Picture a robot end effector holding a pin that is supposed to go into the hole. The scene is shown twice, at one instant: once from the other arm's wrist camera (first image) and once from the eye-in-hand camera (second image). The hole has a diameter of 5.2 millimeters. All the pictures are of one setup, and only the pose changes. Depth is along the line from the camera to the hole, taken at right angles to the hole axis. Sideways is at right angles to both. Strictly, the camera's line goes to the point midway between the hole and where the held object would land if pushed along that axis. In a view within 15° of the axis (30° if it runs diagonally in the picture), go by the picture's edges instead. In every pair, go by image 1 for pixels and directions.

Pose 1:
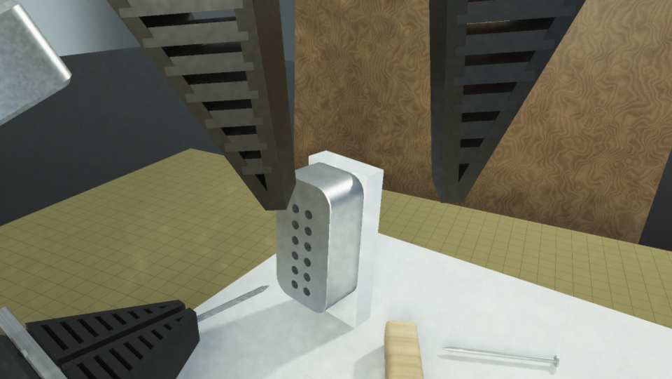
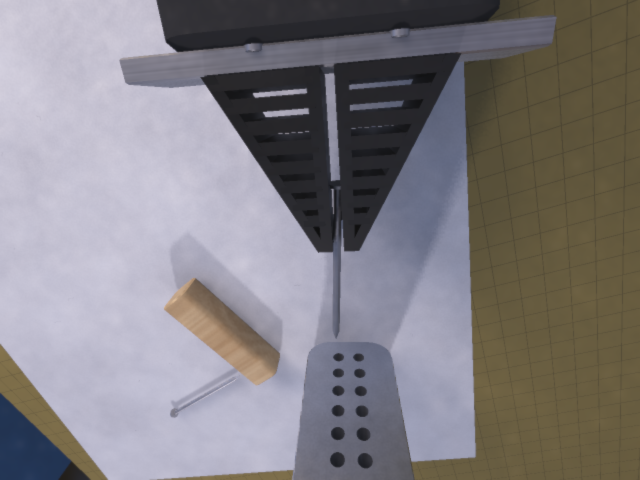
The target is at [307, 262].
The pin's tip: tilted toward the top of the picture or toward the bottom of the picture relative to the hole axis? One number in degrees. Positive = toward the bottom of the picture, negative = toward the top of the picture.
3.2

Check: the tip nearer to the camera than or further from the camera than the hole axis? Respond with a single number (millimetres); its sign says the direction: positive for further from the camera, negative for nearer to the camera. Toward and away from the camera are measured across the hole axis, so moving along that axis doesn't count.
0.6

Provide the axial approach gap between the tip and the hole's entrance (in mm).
27.5

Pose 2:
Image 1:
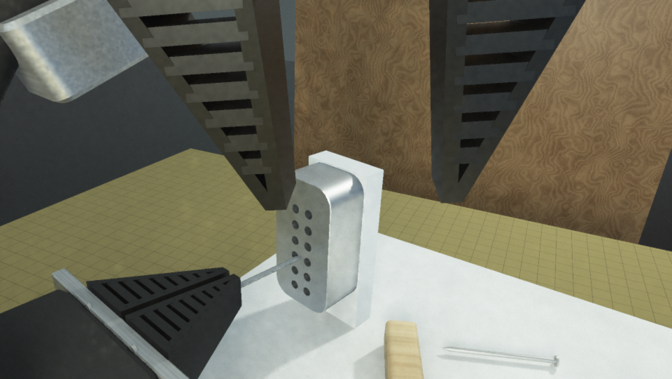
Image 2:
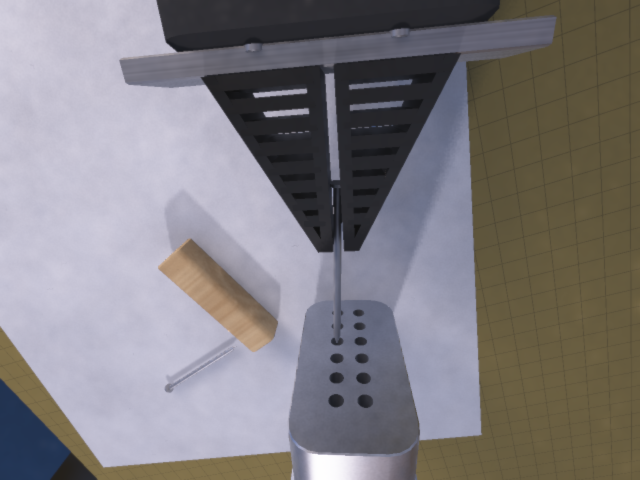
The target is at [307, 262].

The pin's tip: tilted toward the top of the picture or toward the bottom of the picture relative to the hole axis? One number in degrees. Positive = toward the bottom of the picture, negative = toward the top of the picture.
1.9

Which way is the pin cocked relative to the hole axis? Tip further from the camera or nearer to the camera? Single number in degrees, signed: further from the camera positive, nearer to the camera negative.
-0.9

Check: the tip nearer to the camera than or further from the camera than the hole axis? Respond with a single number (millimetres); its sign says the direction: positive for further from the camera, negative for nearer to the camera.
-3.7

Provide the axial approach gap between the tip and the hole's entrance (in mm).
4.1

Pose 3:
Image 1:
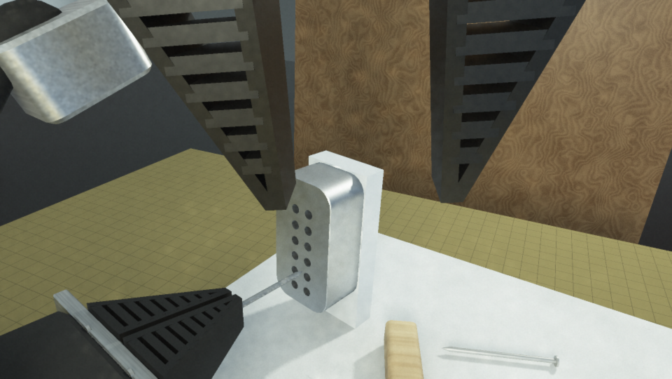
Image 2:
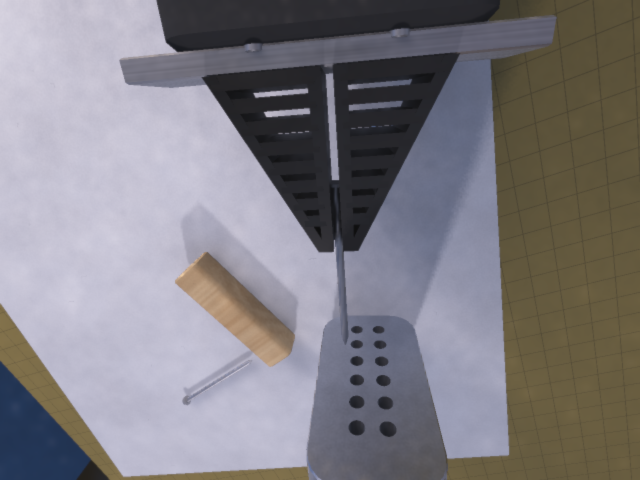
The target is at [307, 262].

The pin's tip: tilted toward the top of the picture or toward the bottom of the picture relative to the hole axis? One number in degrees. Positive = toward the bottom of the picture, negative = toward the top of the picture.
-0.1

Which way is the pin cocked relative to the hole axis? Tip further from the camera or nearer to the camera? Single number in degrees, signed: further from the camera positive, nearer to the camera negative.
0.2

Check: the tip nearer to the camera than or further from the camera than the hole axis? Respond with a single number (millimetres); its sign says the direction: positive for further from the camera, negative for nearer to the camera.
-3.0

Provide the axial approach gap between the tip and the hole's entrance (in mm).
7.8

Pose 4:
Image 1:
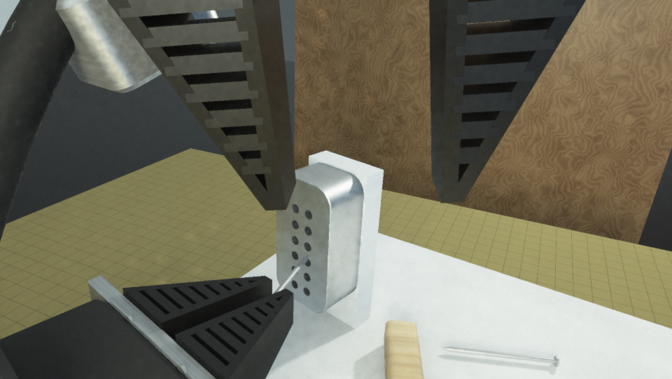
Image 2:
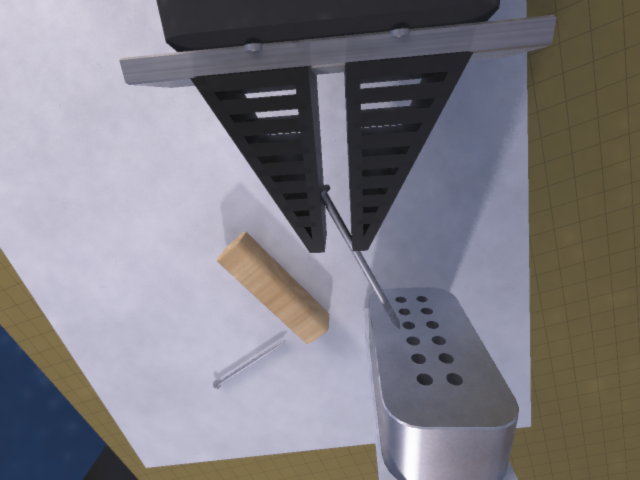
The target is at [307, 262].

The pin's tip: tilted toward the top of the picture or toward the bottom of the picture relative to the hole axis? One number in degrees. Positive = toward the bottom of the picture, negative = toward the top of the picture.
-12.3

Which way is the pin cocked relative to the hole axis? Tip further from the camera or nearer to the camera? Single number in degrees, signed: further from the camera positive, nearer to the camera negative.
21.7

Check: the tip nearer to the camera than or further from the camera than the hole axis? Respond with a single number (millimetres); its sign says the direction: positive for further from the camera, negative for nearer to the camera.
-9.2

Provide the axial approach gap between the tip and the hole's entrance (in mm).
4.7

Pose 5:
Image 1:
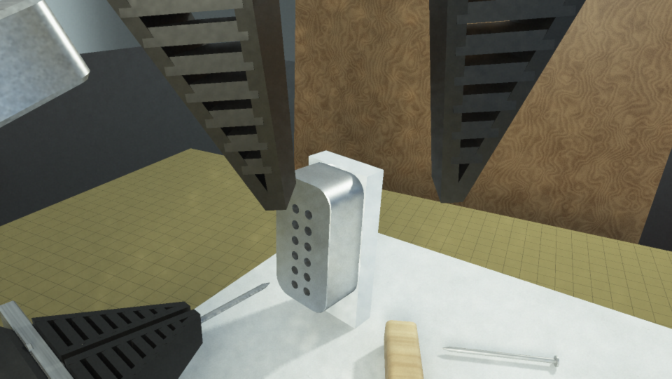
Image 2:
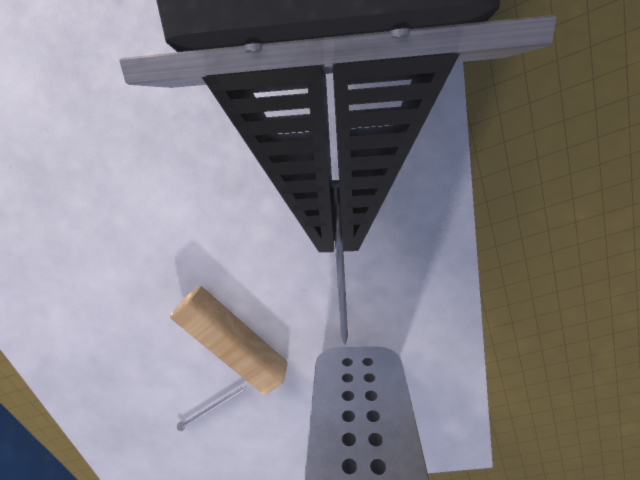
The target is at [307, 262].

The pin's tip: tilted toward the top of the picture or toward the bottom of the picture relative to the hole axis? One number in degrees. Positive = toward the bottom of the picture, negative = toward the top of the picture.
0.0

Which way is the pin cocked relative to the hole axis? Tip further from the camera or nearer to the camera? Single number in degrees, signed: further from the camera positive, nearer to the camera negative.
0.0

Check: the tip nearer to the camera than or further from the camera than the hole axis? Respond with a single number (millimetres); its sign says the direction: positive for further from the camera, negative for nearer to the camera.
0.0

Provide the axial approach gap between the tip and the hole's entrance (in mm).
26.5
